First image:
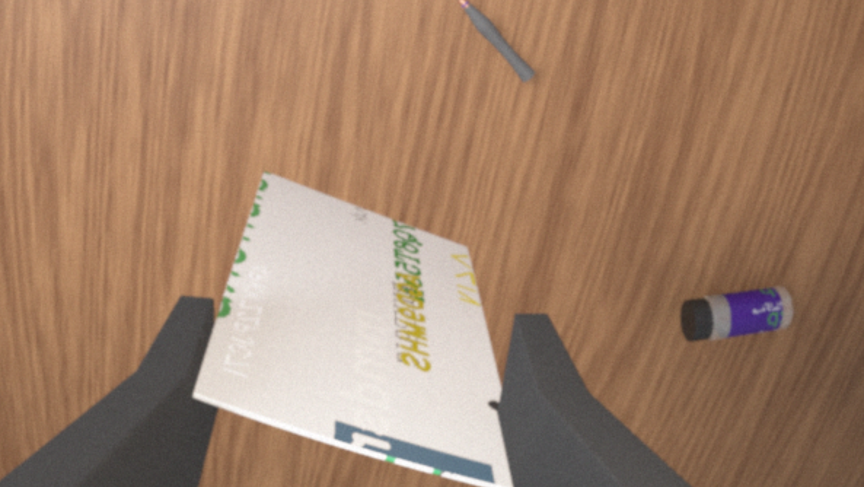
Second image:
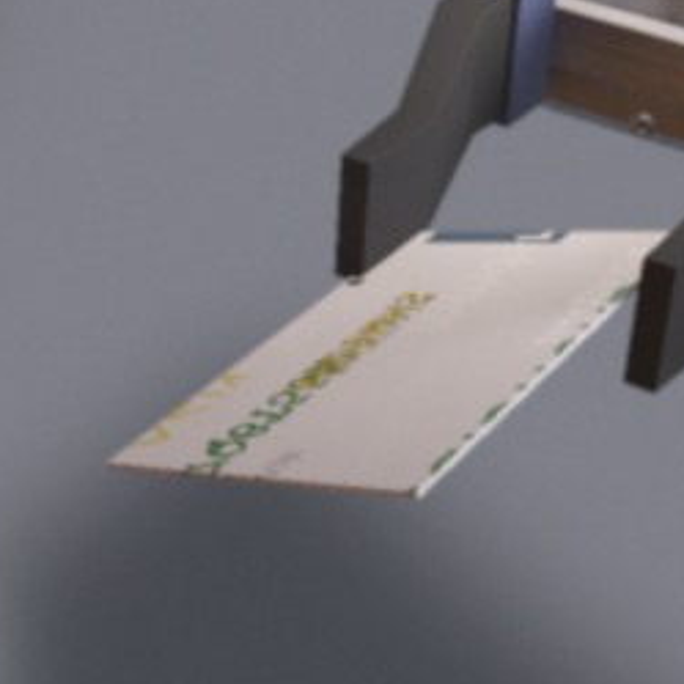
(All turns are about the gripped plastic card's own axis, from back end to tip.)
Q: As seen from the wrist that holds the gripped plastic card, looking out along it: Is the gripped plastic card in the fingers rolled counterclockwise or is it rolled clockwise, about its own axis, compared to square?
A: Clockwise
